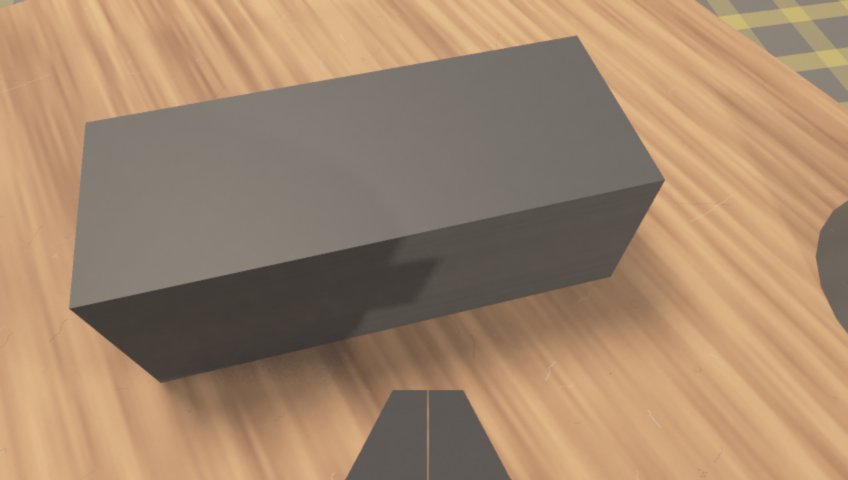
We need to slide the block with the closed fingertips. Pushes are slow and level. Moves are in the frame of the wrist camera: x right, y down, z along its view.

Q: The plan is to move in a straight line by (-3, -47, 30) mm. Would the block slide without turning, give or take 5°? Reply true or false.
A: false

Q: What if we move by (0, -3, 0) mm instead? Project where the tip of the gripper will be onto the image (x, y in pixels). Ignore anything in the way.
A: (426, 404)
